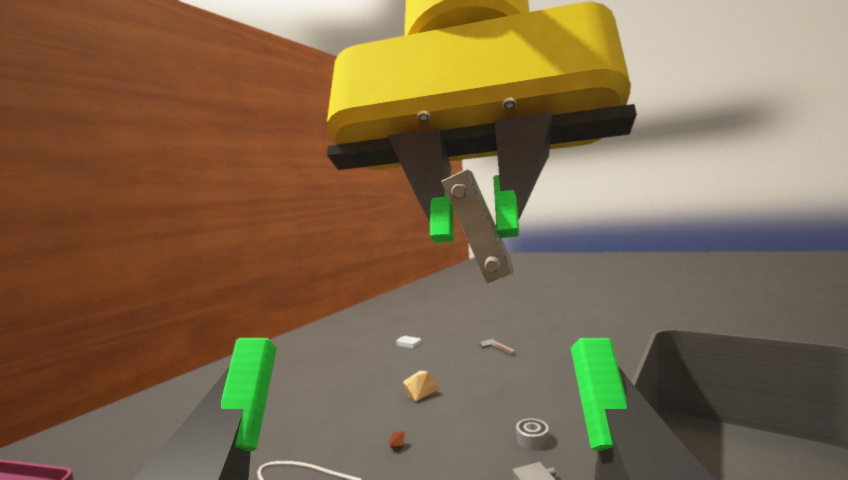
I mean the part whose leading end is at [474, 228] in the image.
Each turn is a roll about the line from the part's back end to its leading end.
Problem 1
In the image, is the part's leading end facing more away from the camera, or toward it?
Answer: toward
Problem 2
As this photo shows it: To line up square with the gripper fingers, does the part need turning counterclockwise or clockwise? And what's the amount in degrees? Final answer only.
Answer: clockwise, 19 degrees
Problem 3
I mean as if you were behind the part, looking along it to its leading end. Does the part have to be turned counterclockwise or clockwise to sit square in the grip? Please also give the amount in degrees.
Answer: counterclockwise, 19 degrees
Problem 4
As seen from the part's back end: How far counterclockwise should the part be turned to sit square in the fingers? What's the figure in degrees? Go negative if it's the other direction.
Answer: 19
